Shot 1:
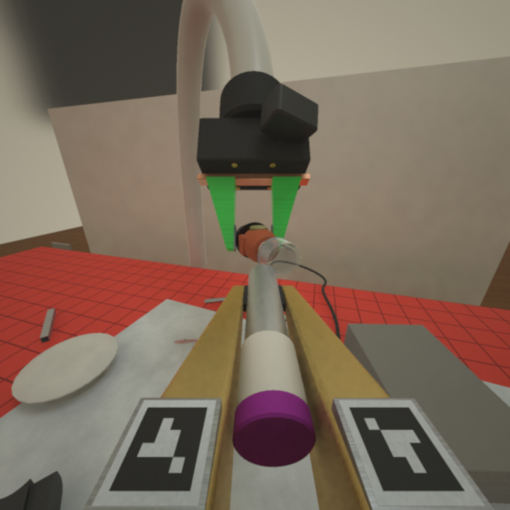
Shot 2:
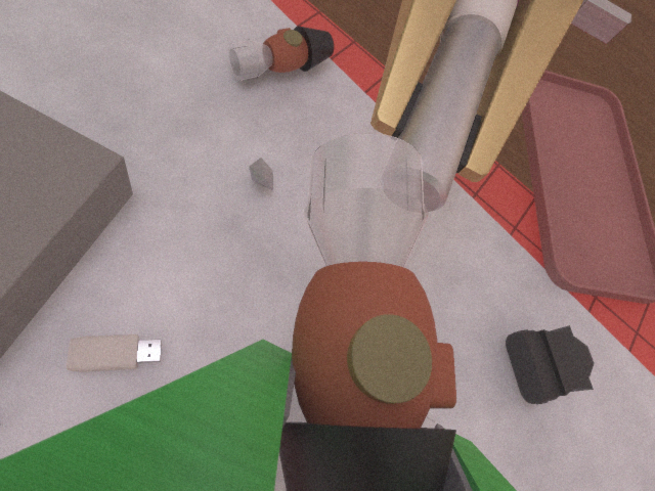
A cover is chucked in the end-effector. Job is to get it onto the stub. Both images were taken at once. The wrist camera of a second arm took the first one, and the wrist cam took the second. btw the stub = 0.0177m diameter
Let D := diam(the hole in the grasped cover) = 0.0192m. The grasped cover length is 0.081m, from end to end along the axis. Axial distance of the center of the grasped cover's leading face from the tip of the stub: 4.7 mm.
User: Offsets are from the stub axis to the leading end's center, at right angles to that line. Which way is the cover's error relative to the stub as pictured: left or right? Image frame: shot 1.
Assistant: Right
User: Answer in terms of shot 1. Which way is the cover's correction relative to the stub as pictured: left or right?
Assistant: Left
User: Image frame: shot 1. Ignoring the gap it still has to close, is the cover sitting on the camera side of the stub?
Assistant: Yes
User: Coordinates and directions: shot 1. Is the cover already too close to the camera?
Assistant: Yes
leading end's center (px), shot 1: (284, 261)
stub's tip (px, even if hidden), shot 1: (262, 276)
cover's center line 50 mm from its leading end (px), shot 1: (256, 242)
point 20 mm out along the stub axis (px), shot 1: (261, 264)
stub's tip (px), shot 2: (411, 194)
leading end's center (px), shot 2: (365, 164)
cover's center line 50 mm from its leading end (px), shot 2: (363, 390)
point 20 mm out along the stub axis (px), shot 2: (386, 259)
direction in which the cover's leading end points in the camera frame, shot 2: [0.04, -0.93, 0.38]
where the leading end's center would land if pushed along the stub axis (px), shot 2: (372, 150)
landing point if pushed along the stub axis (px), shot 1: (285, 264)
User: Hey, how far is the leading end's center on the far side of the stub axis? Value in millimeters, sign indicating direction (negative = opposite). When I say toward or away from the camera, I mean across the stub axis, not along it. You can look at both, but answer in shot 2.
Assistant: -11
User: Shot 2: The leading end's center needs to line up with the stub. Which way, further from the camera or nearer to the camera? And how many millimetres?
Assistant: further, 11 mm
